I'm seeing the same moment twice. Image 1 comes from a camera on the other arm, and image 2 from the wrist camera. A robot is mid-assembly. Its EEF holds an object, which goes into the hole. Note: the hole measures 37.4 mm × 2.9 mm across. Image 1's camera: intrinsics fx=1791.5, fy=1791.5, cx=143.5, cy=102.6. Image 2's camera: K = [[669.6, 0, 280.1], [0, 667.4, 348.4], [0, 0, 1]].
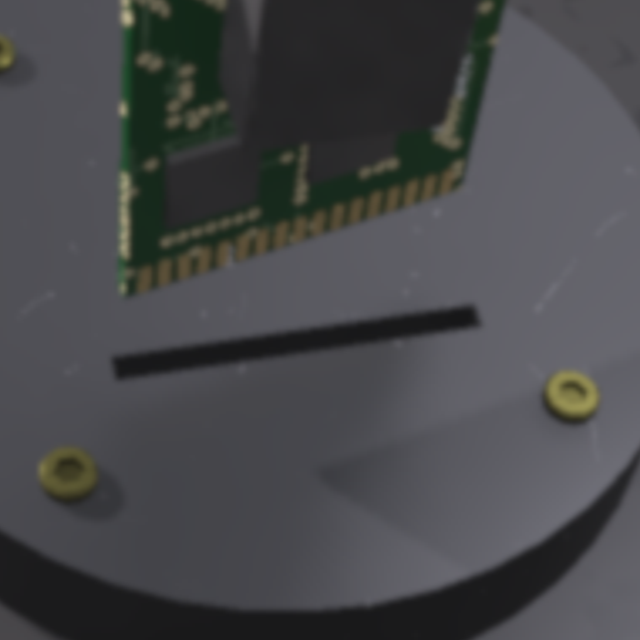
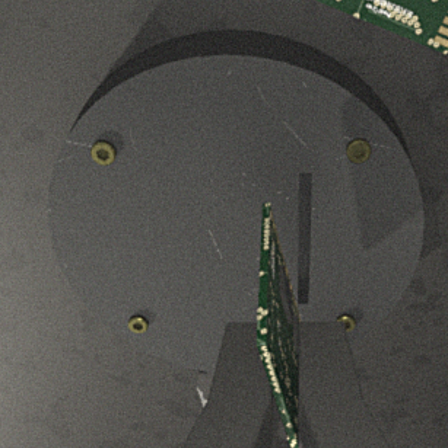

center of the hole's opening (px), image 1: (298, 341)
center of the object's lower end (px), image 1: (294, 238)
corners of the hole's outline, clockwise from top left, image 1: (110, 356), (474, 303), (483, 327), (115, 381)
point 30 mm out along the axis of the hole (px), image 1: (328, 140)
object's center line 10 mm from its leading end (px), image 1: (303, 170)
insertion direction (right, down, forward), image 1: [-0.02, 0.68, 0.73]
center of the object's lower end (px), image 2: (284, 269)
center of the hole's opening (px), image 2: (304, 243)
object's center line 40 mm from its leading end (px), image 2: (284, 397)
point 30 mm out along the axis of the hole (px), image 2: (307, 324)
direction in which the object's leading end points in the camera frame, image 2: [0.00, -0.68, 0.73]
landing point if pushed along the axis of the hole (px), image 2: (284, 244)
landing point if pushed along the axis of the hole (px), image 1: (285, 302)

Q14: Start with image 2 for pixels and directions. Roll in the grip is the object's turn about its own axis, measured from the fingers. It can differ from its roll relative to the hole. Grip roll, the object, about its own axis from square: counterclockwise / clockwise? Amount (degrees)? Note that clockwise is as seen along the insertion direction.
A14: counterclockwise, 12 degrees

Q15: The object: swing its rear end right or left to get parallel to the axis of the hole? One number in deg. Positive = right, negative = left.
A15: 0

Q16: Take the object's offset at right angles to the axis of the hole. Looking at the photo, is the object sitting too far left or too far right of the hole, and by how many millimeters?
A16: Too far left, 5 mm

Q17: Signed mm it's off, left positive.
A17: 5 mm

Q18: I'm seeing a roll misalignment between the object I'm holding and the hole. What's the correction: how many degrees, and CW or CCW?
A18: 12° CW

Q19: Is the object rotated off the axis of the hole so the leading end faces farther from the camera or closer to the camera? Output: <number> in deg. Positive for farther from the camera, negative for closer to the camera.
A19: 0

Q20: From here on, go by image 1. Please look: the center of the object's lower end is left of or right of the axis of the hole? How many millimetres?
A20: left, 2 mm

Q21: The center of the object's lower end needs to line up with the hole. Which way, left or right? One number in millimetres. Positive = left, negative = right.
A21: -2

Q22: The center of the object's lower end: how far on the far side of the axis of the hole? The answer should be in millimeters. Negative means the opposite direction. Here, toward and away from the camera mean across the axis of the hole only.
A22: 5

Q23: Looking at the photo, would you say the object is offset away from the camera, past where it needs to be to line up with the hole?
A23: Yes
